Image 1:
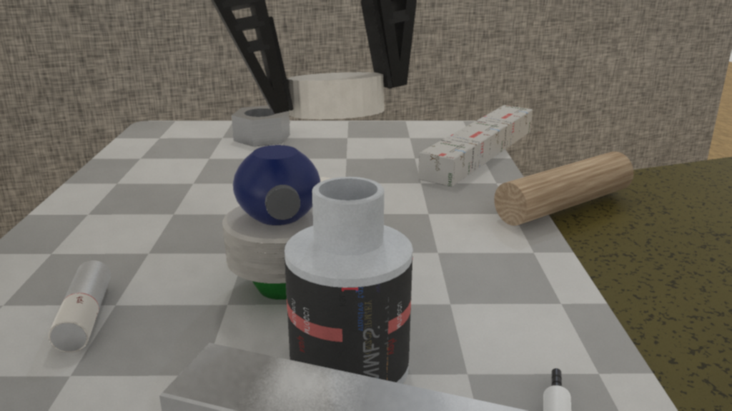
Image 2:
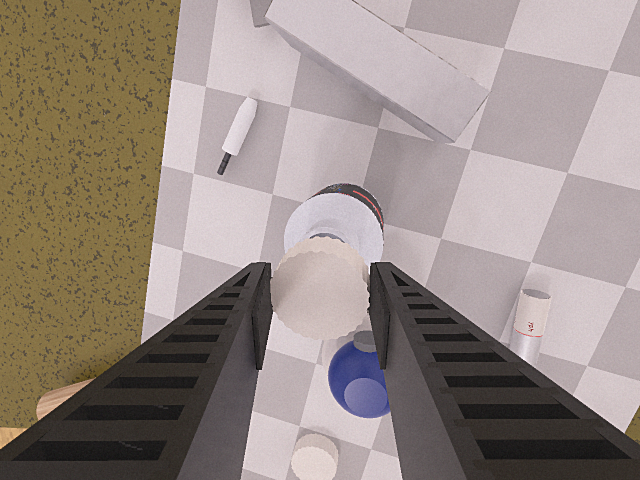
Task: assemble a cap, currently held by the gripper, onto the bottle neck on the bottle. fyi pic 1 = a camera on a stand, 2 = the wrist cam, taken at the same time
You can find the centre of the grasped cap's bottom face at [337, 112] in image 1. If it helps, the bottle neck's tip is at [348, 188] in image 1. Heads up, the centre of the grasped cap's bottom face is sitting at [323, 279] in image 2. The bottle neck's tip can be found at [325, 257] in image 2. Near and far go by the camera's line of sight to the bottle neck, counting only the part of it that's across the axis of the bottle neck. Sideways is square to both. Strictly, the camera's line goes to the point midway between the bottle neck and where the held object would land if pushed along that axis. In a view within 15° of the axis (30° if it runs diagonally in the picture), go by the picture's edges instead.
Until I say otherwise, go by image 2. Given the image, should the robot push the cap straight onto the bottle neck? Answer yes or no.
No. Tilt the cap's back end 4° left and 7° towards the camera, pivoting on its leading end. Move the cap 3.0 mm left and 1.9 mm away from the camera. Then push it straight on.
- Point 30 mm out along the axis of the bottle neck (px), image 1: [347, 99]
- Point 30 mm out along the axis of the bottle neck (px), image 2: [310, 284]
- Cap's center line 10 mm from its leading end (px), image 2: [318, 295]
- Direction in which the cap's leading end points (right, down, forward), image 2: [0.15, -0.37, 0.92]
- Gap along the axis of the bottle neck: 26.4 mm
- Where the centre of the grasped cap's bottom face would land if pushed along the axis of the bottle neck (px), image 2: [334, 256]
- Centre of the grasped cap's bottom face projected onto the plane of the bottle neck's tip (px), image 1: [338, 190]
